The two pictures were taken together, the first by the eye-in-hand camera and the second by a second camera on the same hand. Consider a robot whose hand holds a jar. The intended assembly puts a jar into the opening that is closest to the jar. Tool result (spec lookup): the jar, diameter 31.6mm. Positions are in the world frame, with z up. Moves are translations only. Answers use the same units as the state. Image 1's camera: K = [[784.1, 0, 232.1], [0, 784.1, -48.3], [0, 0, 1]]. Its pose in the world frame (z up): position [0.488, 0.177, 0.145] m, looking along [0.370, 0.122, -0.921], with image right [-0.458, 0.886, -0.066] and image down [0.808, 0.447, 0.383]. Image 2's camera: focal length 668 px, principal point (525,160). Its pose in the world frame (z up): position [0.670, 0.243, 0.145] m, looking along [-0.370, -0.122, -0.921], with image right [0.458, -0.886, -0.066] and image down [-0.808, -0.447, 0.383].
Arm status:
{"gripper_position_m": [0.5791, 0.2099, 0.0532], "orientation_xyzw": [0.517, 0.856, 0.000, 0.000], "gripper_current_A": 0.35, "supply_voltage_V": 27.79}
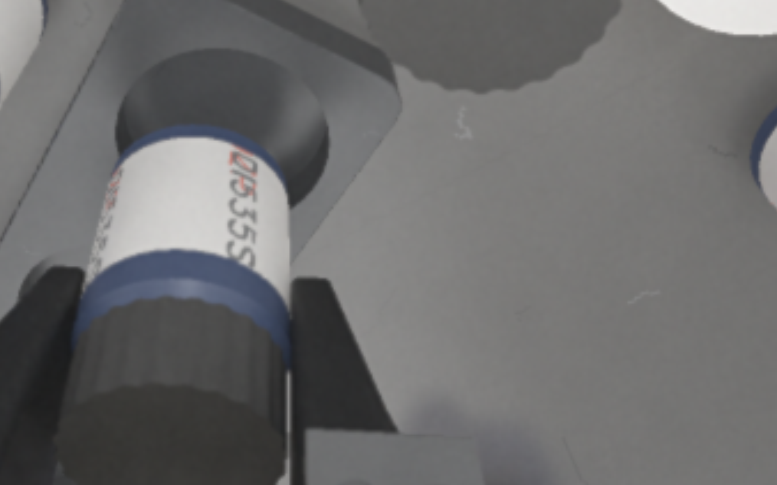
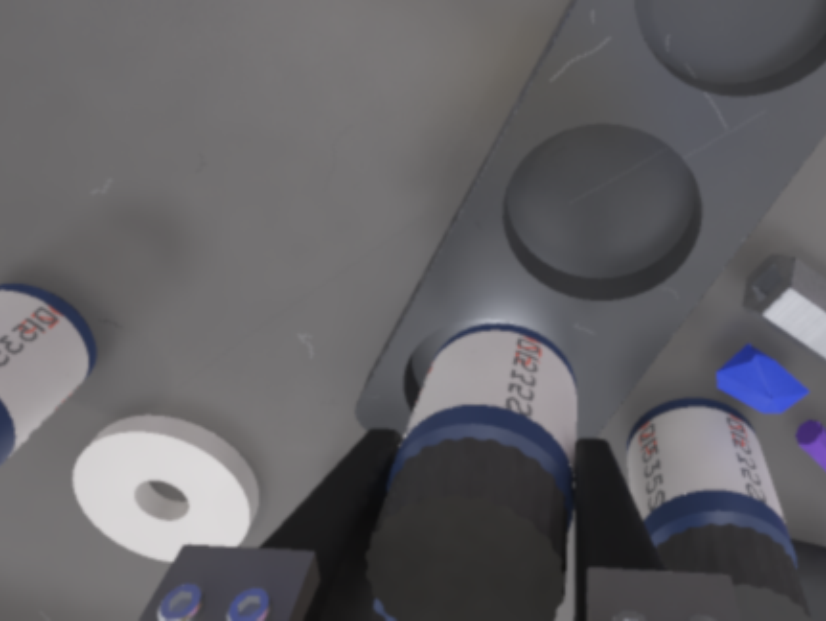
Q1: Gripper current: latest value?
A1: 0.35 A

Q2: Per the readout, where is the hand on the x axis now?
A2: 0.5791 m

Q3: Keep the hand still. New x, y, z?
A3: [0.5791, 0.2099, 0.0532]
